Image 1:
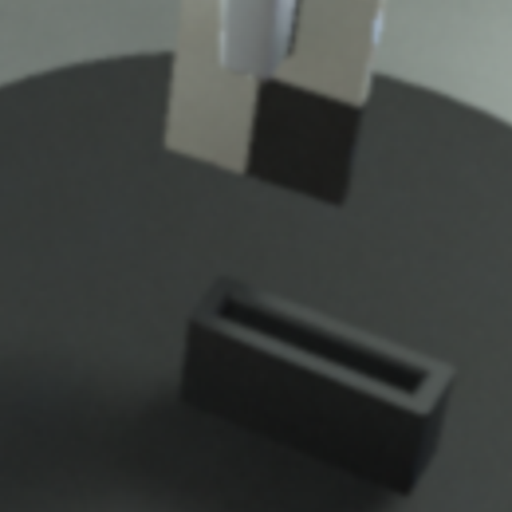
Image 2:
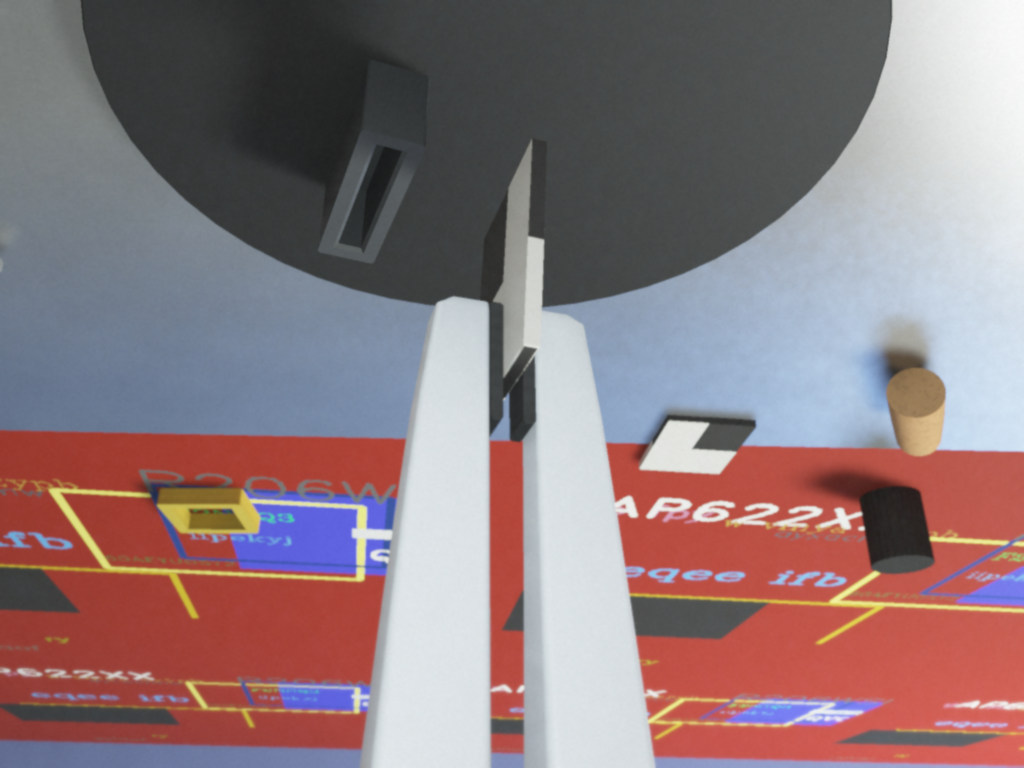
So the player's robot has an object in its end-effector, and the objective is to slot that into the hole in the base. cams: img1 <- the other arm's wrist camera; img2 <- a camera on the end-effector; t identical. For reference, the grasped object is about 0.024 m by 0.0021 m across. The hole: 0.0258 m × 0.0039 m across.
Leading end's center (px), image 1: (255, 173)
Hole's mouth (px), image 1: (320, 342)
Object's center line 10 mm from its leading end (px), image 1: (264, 111)
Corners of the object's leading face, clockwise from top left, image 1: (171, 138), (347, 199), (341, 209), (164, 148)
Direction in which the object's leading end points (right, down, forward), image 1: [-0.06, 0.72, 0.69]
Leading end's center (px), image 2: (513, 192)
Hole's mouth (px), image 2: (367, 202)
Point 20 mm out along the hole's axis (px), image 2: (357, 310)
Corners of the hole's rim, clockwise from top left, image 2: (376, 147), (402, 153), (360, 251), (337, 246)
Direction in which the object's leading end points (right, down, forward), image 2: [0.04, -0.88, 0.47]
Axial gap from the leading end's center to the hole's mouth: 6.5 mm
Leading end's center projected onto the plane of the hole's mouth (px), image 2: (513, 158)
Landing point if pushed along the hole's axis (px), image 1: (249, 213)
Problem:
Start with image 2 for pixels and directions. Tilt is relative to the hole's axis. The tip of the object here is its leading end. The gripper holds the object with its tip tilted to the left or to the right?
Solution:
The tip is tilted to the right.
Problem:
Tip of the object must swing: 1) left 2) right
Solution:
1
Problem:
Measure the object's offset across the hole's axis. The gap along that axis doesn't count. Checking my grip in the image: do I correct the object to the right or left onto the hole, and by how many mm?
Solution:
Left, 21.6 mm
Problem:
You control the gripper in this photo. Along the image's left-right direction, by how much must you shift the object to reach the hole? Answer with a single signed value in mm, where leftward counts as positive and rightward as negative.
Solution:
+21.6 mm
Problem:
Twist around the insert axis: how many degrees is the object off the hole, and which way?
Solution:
4°, counterclockwise
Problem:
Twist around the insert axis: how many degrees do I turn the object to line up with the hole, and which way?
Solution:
4°, clockwise
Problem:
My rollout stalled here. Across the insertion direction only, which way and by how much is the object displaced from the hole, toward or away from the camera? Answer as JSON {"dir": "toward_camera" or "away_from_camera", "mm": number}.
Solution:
{"dir": "toward_camera", "mm": 12.7}
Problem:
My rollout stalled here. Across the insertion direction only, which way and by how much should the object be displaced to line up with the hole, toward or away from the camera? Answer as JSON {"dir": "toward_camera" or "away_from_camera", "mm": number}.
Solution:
{"dir": "away_from_camera", "mm": 12.7}
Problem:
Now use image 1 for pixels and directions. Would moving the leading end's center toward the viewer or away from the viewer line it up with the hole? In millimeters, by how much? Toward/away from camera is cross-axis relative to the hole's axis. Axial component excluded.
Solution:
Toward, 22.5 mm
